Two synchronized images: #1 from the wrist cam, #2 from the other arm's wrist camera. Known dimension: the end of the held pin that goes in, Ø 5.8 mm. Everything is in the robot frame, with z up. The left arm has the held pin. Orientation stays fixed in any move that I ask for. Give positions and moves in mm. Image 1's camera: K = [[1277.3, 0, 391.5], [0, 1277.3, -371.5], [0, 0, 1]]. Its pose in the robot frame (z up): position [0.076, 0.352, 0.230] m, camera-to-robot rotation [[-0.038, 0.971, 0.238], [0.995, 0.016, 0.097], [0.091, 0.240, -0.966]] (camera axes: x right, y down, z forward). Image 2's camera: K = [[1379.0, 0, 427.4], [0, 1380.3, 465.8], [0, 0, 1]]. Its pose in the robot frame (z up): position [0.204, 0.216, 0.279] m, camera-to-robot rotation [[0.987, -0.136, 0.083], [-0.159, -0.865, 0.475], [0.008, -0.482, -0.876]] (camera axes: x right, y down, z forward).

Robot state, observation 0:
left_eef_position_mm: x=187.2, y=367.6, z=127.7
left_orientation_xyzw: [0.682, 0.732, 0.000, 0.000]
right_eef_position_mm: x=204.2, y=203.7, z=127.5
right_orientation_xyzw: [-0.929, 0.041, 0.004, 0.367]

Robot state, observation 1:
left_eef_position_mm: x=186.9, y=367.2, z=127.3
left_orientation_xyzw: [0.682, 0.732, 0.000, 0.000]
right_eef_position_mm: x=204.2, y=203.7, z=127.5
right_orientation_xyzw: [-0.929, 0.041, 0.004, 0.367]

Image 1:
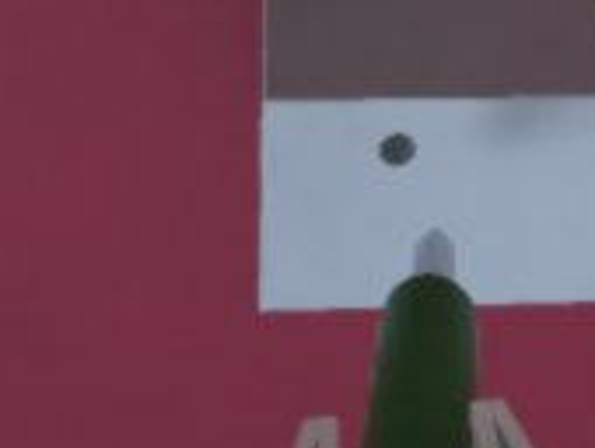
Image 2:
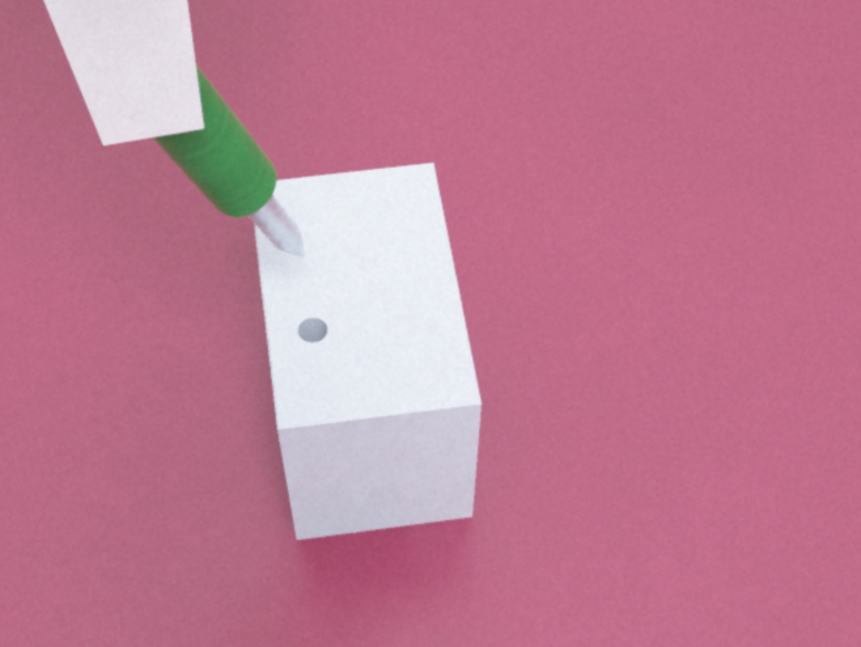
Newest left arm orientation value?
[0.682, 0.732, 0.000, 0.000]
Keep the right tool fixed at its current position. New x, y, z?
x=204.2, y=203.7, z=127.5
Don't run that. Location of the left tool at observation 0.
x=187.2, y=367.6, z=127.7
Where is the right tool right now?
x=204.2, y=203.7, z=127.5
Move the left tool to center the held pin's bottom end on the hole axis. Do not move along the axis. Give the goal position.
x=187.1, y=363.1, z=127.3
